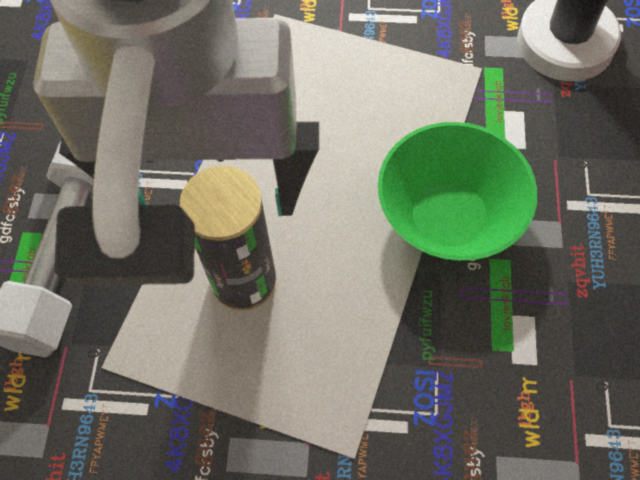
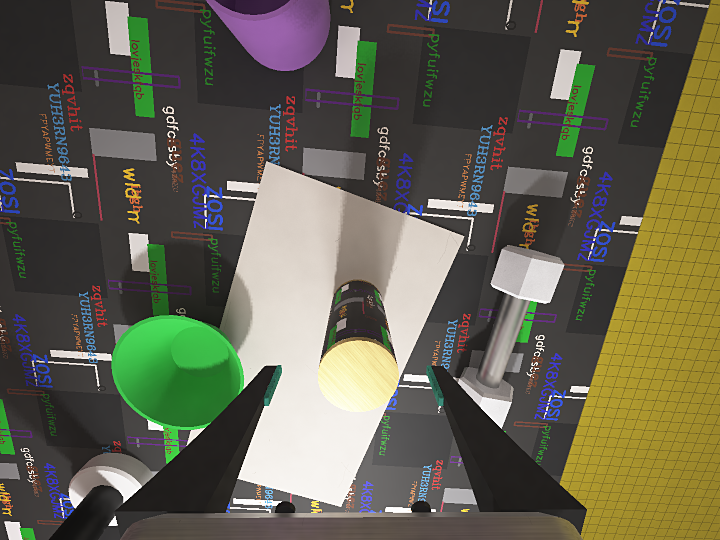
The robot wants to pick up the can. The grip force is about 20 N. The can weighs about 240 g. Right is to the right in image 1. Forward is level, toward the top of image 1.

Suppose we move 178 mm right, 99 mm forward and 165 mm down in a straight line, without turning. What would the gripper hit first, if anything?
The can
